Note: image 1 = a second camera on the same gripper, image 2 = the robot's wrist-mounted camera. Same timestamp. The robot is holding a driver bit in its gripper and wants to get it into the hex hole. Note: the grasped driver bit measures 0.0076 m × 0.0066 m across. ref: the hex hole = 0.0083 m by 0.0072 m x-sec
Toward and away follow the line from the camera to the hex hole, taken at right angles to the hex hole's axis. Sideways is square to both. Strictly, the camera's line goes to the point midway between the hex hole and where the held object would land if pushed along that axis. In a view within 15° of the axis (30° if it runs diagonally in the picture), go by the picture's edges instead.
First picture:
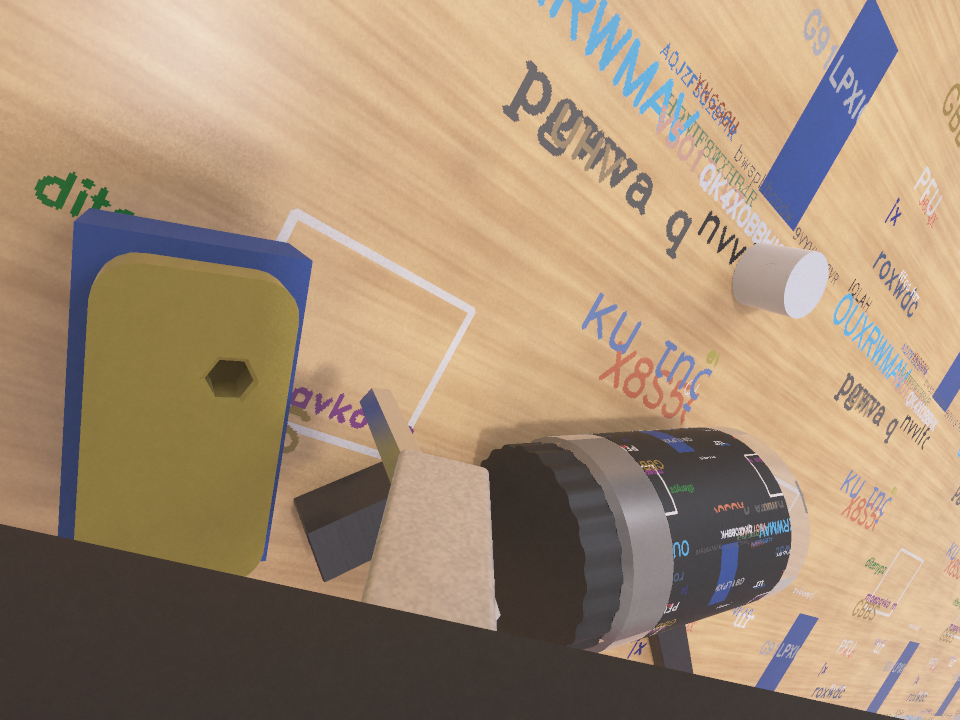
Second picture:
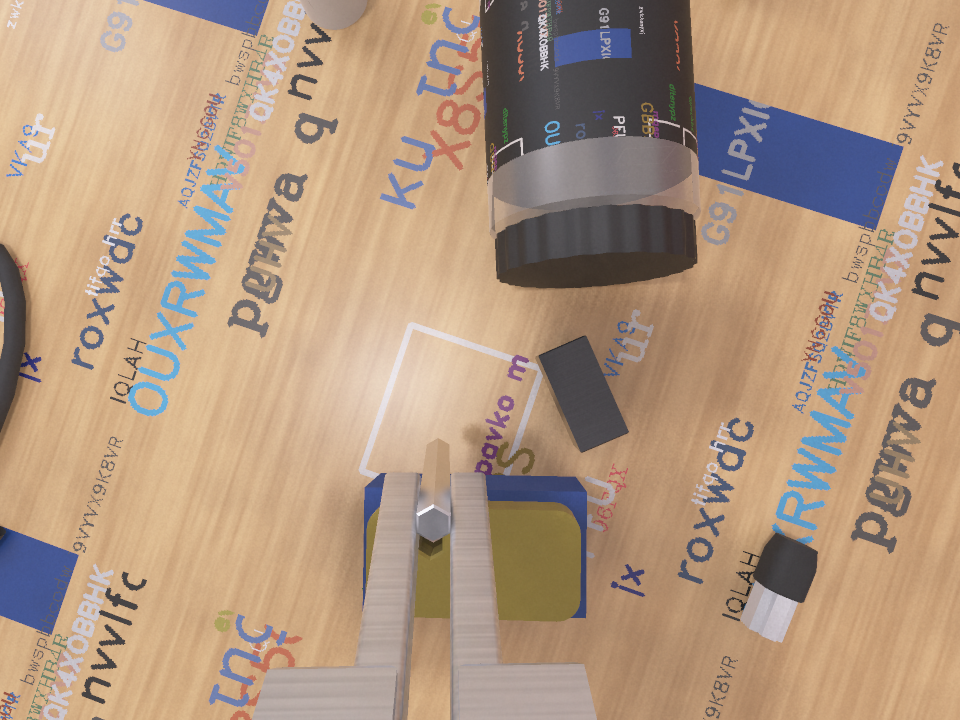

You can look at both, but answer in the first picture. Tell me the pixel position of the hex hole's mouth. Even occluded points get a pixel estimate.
(230, 380)

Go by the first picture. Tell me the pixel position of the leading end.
(377, 401)

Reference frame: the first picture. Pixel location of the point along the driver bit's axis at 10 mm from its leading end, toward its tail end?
(387, 426)

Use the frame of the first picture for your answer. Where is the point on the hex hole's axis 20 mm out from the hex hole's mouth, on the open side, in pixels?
(244, 427)

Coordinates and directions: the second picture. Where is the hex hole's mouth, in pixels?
(430, 543)

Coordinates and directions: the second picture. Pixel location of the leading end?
(438, 450)

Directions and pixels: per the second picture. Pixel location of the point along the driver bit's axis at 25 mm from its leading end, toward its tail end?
(436, 475)

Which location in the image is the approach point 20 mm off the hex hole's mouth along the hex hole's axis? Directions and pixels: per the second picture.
(420, 567)

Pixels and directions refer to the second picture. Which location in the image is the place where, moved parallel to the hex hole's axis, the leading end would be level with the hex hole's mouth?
(438, 449)

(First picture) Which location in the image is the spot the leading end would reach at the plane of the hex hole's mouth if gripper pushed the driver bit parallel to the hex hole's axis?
(373, 397)

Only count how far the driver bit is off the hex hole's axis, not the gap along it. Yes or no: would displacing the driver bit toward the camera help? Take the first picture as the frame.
Yes

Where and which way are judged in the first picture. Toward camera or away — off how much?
18 mm away from the camera.

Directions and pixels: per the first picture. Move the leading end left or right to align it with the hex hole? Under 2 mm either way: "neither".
Left

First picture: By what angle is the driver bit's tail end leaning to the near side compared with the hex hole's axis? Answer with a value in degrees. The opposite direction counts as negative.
-1

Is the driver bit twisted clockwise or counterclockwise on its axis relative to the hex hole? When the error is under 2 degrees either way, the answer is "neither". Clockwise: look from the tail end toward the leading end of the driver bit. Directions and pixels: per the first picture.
neither

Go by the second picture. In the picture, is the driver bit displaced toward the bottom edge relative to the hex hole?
No

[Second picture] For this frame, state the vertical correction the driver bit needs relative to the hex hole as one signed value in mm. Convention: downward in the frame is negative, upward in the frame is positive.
-28 mm

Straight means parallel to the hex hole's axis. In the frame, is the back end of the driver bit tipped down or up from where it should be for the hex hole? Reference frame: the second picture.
down
